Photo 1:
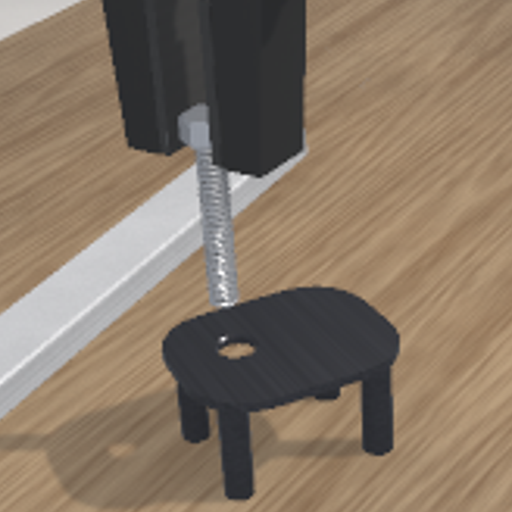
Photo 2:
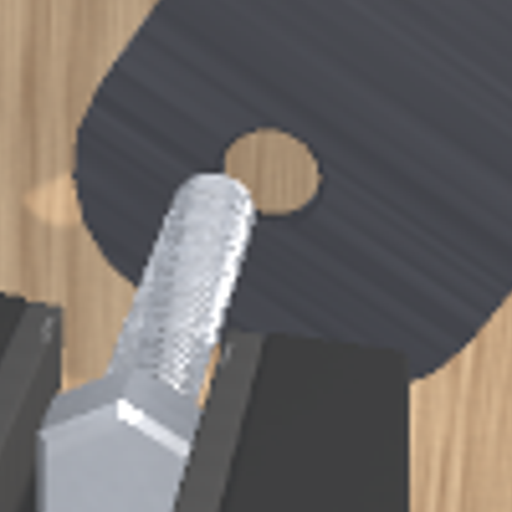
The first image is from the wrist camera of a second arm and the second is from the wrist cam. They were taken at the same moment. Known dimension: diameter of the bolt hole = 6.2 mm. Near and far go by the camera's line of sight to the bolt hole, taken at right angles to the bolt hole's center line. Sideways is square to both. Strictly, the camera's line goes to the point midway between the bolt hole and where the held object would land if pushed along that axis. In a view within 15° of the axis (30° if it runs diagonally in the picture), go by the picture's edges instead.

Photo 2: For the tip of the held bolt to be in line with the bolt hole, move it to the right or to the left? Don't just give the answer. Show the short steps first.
Tip at (214, 209), bolt hole at (269, 179)
Gap along the axis ≈ 7.3 mm
Pushed straight in, it lands at (231, 162)
Its miss has a component of 41.1 px to the left
Scale that way ≈ 15.95 px/mm
Offset = 41.1 / 15.95 = 2.6 mm
=> Right
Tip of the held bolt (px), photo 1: (223, 300)
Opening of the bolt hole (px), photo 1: (236, 345)
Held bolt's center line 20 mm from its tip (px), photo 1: (214, 188)
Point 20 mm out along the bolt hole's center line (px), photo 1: (227, 236)
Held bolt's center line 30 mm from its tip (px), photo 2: (125, 462)
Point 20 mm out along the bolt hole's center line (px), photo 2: (224, 322)
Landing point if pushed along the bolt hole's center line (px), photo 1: (227, 339)
